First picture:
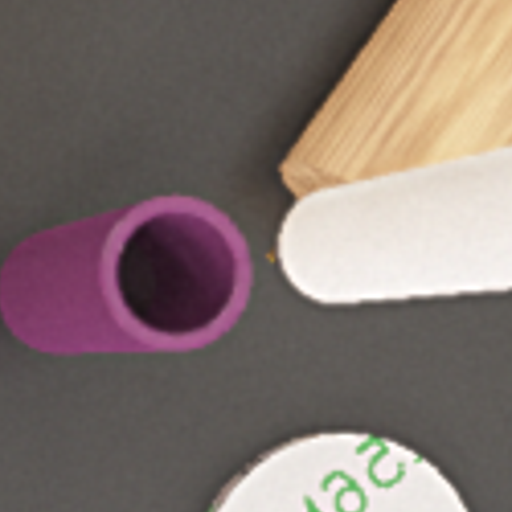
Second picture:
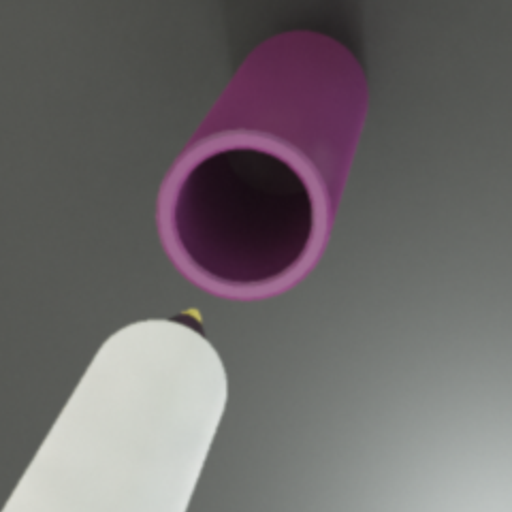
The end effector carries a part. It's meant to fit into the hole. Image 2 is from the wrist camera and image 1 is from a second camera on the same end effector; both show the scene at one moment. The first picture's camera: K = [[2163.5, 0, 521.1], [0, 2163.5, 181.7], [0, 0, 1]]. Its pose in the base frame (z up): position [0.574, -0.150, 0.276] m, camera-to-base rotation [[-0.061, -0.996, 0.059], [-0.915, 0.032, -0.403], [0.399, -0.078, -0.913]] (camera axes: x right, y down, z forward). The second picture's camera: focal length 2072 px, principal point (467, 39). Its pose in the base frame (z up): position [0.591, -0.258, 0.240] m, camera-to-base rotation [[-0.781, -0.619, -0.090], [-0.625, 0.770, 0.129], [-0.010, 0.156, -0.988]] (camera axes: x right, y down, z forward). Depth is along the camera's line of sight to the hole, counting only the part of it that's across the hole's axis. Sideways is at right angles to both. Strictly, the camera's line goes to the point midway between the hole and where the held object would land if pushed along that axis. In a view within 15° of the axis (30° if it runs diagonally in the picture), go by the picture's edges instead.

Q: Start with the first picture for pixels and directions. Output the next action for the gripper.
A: It's lined up and straight, so push it straight in.

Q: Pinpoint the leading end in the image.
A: (273, 255)

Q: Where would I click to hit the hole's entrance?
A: (178, 272)

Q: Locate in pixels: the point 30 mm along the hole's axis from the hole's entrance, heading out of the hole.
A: (261, 259)

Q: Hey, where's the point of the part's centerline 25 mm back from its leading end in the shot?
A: (366, 240)

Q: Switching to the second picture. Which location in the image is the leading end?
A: (192, 315)

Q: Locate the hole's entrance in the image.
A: (243, 216)

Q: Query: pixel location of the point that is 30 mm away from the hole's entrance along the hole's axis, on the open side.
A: (198, 309)

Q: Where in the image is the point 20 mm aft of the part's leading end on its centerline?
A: (150, 401)

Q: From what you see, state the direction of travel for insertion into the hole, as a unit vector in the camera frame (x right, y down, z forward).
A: [0.01, -0.16, 0.99]

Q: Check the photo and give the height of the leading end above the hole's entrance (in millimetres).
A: 32.8

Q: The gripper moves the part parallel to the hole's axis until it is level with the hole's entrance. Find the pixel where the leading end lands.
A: (243, 212)

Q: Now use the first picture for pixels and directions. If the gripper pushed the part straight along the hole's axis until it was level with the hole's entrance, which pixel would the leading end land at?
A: (180, 270)

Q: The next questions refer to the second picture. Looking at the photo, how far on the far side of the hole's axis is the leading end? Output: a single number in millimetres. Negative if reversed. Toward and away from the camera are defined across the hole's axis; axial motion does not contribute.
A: -0.4
